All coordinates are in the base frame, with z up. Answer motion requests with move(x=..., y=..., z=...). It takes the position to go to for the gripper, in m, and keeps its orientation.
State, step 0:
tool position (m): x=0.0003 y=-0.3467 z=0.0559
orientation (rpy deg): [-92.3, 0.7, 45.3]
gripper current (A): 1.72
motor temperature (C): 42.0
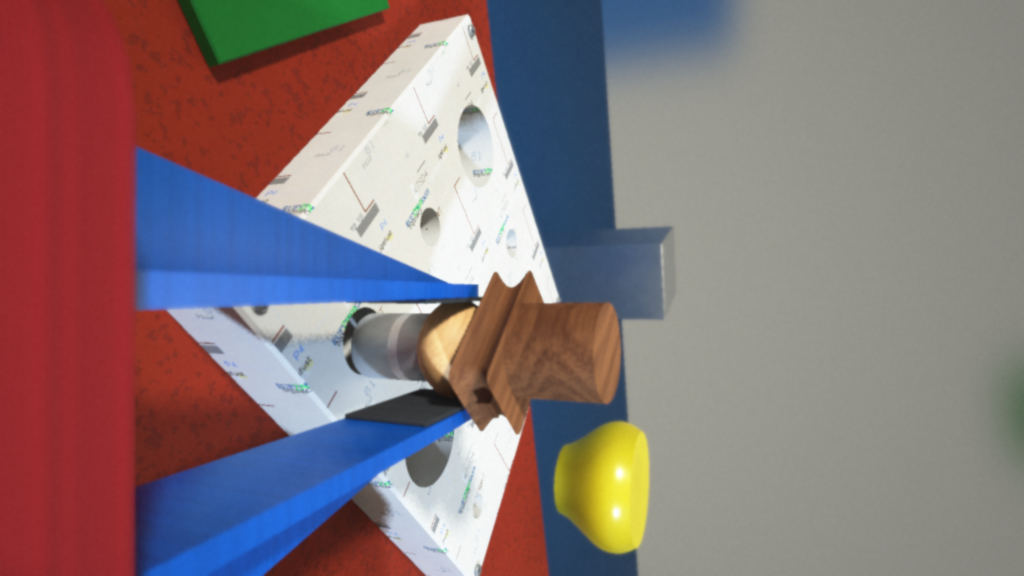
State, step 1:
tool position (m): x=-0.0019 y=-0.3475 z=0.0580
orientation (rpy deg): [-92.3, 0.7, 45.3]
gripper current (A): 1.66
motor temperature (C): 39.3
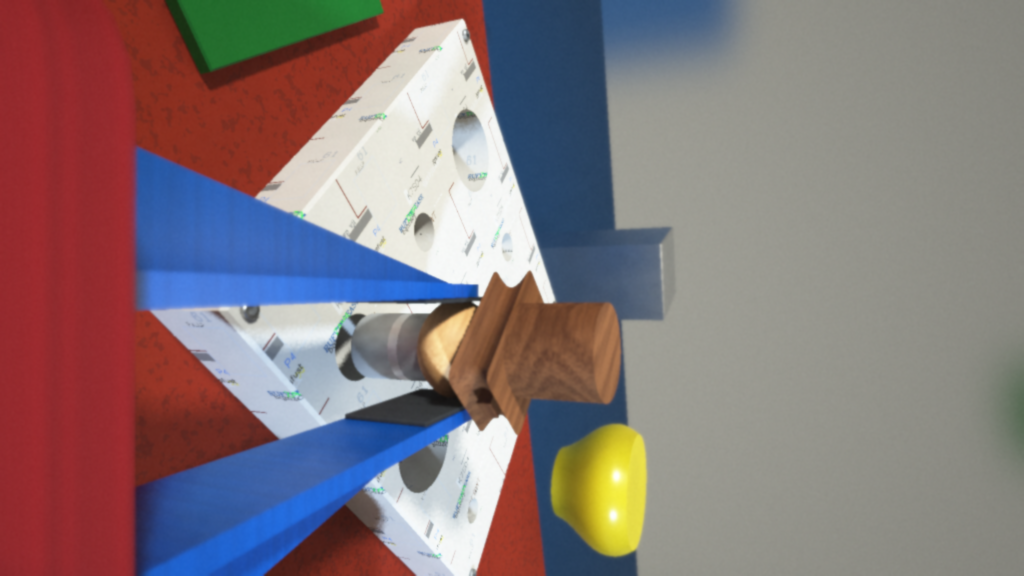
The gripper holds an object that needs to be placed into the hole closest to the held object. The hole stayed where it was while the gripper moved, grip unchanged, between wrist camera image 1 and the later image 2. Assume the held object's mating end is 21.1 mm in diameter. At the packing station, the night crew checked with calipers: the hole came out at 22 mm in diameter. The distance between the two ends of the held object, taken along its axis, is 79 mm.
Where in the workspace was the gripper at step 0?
x=0.0003 y=-0.3467 z=0.0559

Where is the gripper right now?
x=-0.0019 y=-0.3475 z=0.0580

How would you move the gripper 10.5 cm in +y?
move(x=-0.0019, y=-0.2425, z=0.0580)
